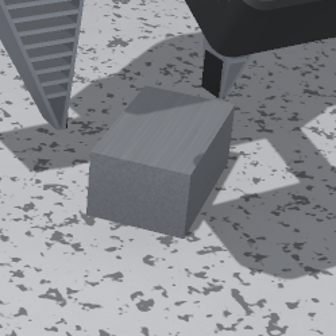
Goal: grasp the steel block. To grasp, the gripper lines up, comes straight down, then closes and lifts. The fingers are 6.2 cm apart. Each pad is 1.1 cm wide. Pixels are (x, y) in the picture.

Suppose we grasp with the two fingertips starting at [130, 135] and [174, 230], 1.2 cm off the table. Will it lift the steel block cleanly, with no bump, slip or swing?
No.
